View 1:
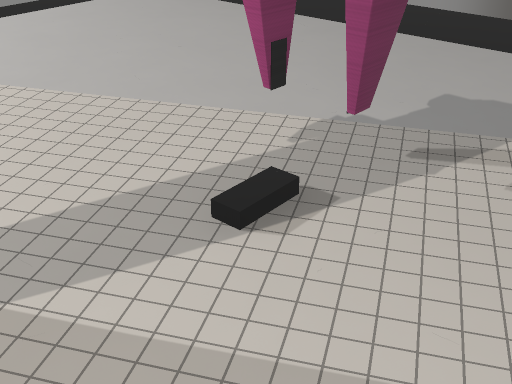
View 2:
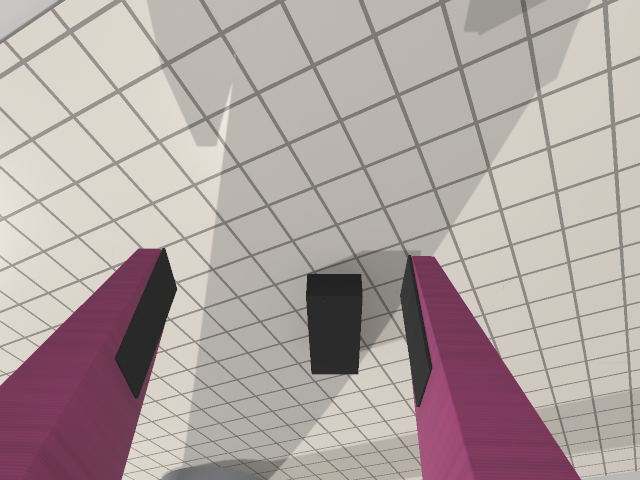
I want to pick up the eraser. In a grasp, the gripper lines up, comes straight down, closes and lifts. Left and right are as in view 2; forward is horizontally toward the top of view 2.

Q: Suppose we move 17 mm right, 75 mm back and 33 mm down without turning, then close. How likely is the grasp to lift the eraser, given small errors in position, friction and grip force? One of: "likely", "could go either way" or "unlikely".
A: could go either way
